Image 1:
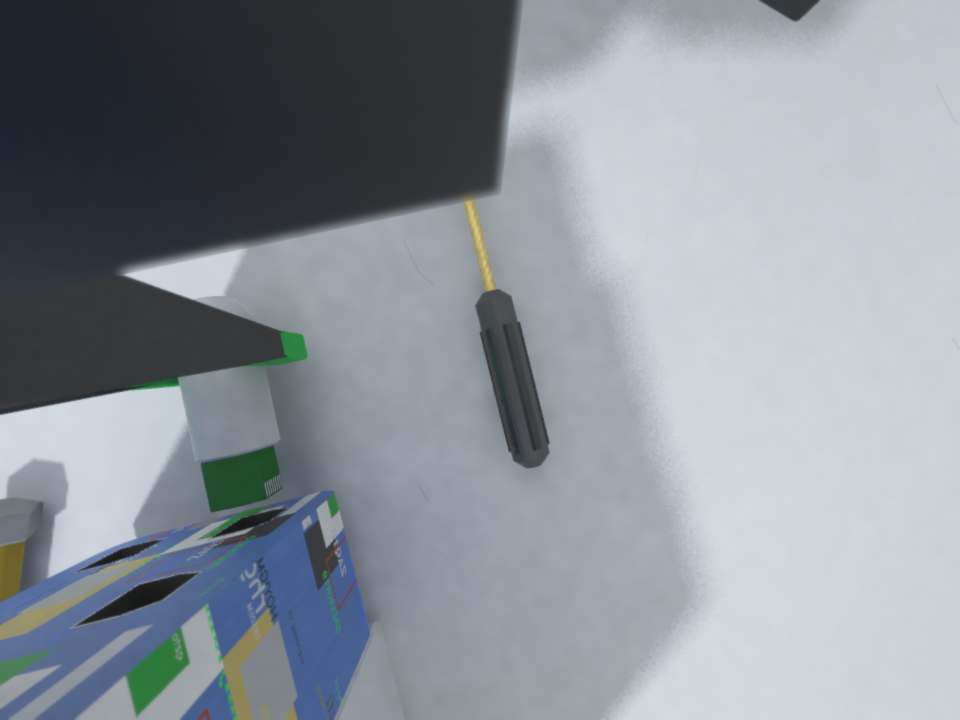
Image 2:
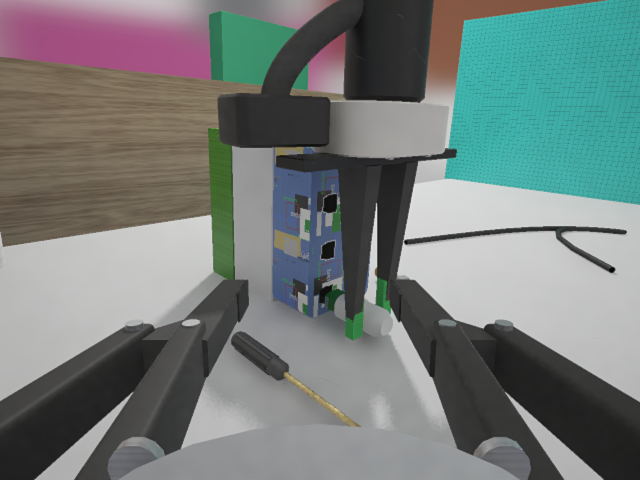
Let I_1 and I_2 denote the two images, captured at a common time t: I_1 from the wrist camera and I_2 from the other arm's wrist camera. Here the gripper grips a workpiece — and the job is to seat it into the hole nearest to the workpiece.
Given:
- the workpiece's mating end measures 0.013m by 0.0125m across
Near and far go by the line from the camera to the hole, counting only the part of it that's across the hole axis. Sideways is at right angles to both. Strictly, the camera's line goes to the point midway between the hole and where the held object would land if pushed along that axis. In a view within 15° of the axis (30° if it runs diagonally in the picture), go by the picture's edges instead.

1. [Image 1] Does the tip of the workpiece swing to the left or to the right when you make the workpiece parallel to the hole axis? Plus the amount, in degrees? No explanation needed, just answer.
right, 2 degrees
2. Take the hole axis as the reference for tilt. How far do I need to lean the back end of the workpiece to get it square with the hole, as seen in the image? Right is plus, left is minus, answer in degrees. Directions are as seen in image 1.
-2°
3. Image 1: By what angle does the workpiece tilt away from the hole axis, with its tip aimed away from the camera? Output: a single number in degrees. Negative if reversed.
1
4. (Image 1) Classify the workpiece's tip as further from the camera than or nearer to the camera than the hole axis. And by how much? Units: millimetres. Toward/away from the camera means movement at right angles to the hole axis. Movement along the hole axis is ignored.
further, 1.0 mm
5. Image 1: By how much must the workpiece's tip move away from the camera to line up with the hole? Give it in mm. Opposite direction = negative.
-1.0
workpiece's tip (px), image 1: (250, 499)
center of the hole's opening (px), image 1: (252, 521)
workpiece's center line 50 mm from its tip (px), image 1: (210, 309)
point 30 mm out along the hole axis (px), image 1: (223, 407)
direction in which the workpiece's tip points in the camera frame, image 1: [0.21, 0.98, 0.00]
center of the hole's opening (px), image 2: (325, 294)
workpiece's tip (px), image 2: (331, 298)
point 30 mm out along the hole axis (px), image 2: (357, 308)
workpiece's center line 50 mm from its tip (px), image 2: (384, 325)
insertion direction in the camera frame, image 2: [-0.69, -0.23, 0.68]
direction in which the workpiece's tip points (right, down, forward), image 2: [-0.66, -0.23, 0.71]
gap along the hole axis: 5.4 mm
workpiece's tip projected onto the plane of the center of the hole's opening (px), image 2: (325, 296)
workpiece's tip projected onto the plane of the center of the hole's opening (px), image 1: (255, 519)
